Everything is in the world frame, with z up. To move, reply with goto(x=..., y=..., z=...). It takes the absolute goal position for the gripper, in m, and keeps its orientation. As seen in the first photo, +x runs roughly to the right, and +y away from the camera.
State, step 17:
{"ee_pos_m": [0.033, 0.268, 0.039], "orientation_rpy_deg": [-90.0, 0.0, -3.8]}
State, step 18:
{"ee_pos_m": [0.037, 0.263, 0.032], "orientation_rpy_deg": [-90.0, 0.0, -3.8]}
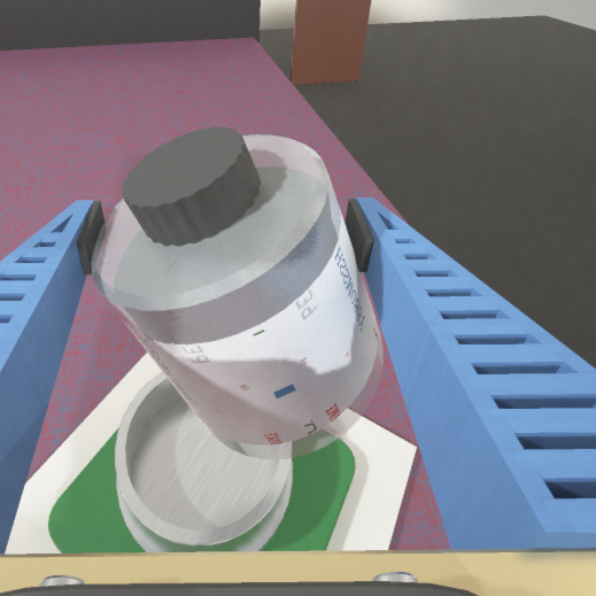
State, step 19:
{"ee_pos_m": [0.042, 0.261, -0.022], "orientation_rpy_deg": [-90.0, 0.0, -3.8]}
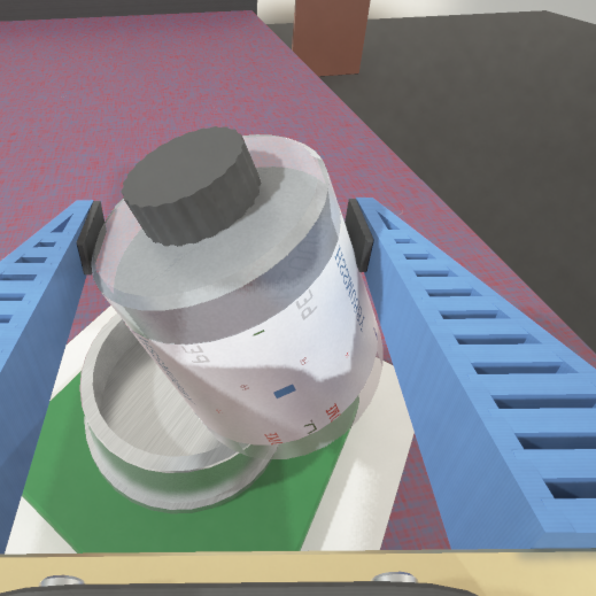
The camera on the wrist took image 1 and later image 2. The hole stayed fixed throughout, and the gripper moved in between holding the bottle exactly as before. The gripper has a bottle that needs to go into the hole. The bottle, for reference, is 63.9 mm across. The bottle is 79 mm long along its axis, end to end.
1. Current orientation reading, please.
[-90.0, 0.0, -3.8]

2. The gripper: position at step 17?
[0.033, 0.268, 0.039]

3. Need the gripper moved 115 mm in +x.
goto(x=0.157, y=0.261, z=-0.022)
